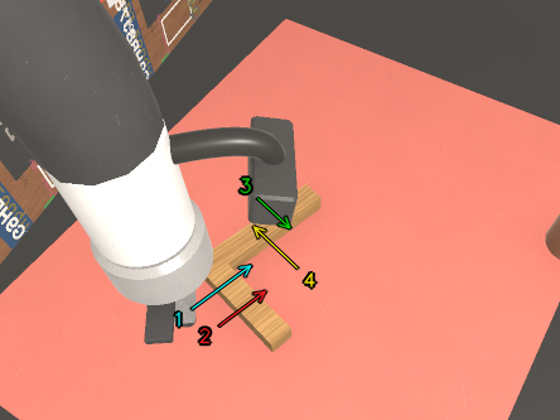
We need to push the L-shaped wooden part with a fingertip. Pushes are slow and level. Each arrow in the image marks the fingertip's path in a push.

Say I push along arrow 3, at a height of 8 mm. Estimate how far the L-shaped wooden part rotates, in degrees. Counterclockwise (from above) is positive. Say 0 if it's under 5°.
-21
